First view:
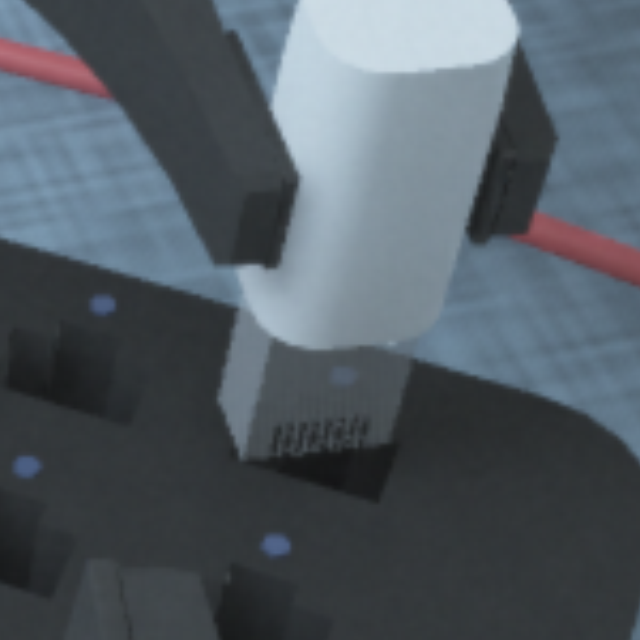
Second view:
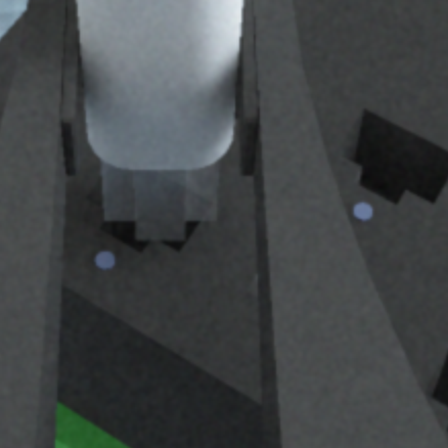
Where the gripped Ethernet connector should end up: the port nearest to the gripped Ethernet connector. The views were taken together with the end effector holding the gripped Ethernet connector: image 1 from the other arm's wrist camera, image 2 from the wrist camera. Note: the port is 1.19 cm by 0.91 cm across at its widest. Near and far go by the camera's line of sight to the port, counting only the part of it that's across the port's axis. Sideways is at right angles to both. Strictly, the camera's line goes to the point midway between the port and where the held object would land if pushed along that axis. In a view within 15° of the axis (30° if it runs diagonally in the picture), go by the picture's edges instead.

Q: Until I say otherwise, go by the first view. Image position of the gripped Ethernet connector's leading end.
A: [302, 422]

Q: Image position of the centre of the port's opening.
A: [314, 450]

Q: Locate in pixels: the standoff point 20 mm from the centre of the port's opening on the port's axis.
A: [361, 273]

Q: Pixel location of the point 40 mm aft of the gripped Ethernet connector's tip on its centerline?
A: [401, 38]

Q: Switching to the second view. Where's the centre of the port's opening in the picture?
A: [149, 200]

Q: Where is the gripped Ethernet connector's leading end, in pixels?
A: [160, 194]

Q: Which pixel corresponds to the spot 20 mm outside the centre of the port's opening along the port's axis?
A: [147, 97]

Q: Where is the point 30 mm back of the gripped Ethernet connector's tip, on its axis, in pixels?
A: [159, 25]

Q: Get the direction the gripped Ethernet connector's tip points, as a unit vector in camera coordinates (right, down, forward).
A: [0.00, 0.65, 0.76]

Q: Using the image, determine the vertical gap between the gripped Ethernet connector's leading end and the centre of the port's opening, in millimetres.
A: 3 mm

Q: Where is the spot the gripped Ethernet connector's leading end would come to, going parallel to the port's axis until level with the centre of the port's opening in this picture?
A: [160, 207]

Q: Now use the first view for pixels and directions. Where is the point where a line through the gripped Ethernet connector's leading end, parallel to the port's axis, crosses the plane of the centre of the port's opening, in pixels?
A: [296, 445]

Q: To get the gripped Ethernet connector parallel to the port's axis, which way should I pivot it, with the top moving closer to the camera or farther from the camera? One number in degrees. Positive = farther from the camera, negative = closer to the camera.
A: 0

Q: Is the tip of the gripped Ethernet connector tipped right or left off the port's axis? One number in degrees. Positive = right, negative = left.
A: 0

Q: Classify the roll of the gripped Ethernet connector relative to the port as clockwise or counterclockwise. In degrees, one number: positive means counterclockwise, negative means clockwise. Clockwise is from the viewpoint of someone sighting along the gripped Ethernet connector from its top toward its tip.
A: 32

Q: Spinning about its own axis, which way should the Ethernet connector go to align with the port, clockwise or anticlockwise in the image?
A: It should go clockwise.
